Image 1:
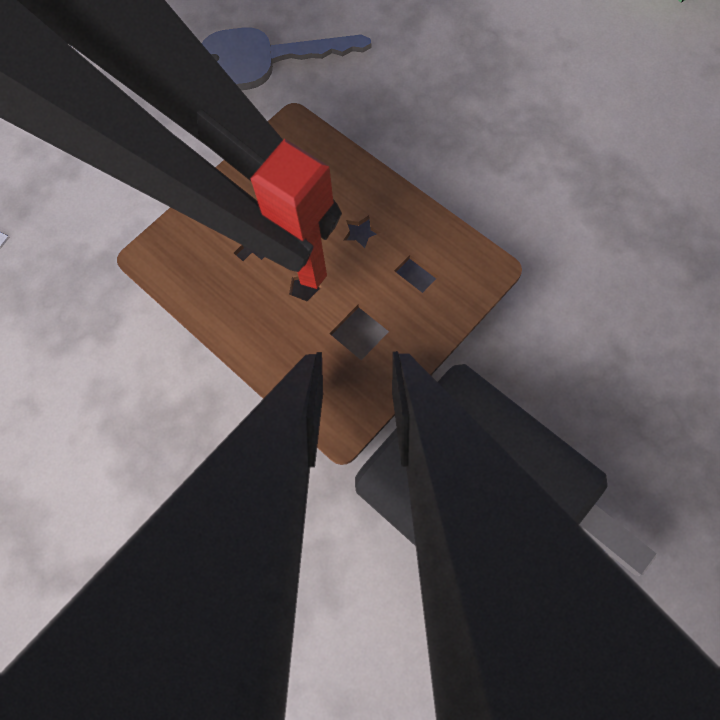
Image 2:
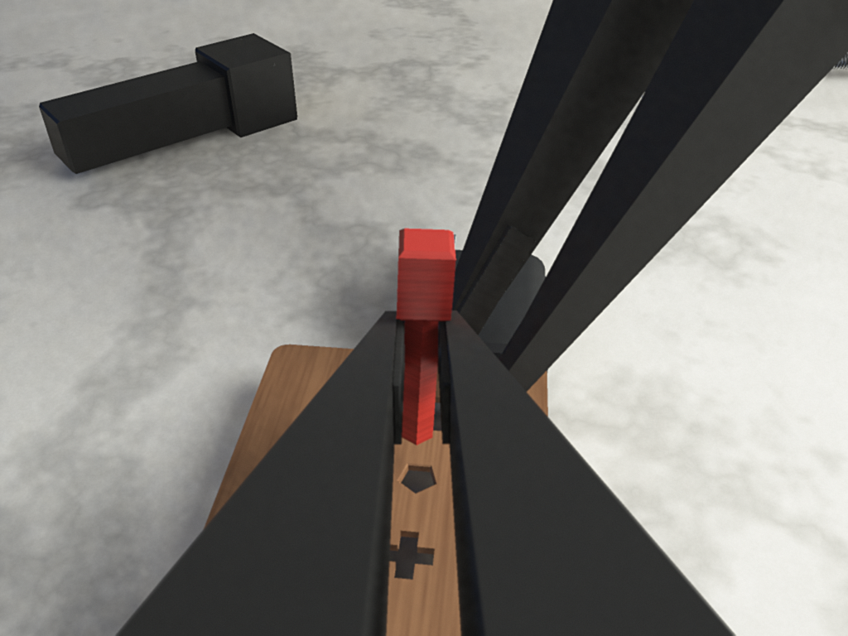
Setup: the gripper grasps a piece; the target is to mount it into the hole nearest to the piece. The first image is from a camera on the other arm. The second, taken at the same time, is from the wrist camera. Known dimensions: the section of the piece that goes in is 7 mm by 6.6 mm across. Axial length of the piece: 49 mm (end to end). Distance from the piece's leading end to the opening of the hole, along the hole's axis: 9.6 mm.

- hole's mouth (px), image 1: (304, 286)
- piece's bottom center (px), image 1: (312, 276)
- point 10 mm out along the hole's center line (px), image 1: (299, 268)
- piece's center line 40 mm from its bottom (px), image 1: (294, 194)
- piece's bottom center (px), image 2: (416, 434)
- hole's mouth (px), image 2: (417, 477)
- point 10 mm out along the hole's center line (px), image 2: (417, 447)
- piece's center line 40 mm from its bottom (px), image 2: (424, 279)
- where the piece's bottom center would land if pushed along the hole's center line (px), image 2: (416, 463)
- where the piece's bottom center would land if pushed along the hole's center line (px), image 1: (316, 293)

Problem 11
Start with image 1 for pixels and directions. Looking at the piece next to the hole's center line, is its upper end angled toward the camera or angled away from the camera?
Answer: toward

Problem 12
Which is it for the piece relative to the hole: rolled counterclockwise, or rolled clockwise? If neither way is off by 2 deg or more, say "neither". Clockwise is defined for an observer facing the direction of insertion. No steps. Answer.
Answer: counterclockwise

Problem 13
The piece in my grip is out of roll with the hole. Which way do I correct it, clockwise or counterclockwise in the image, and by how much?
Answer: Clockwise, by 7°.

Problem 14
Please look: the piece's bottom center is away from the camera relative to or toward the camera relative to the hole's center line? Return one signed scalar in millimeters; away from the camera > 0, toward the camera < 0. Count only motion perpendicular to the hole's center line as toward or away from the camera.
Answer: -3.0

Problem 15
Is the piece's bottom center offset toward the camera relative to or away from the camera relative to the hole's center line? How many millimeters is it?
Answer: toward, 3.0 mm
